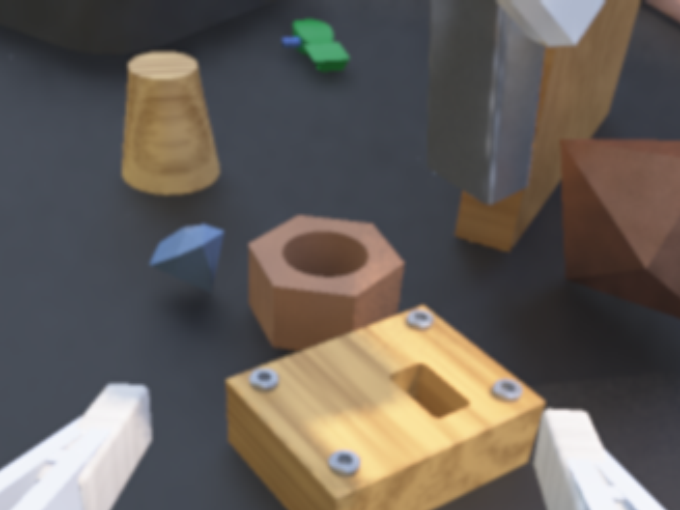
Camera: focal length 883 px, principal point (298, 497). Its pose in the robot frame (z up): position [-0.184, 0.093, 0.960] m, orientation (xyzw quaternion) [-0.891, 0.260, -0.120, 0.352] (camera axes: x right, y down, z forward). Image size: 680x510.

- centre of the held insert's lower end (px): (476, 176)
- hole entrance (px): (429, 389)
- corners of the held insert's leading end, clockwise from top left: (423, 166), (466, 146), (532, 185), (487, 207)
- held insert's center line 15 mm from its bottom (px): (483, 80)
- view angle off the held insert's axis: 58.9°
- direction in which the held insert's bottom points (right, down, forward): [0.09, 0.63, 0.77]
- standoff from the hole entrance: 46 mm
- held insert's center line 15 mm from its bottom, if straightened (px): (494, 76)
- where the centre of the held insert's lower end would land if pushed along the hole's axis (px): (434, 402)
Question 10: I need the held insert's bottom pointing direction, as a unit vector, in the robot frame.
[0.14, 0.00, -0.99]
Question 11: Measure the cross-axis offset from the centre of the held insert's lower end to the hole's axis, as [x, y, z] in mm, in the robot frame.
[1.7, 3.5, 0.0]
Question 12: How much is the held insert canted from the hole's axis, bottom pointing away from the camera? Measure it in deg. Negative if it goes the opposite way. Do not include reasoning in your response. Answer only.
5.8
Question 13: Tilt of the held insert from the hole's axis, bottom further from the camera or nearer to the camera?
further
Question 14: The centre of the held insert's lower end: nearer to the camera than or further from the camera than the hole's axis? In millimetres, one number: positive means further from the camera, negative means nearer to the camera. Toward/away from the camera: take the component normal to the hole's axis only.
-4
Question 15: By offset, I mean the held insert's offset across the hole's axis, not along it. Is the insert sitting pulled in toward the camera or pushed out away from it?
Pulled in toward the camera, 4 mm.
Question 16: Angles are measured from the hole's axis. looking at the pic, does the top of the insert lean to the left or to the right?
left
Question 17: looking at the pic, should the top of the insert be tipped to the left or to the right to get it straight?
right
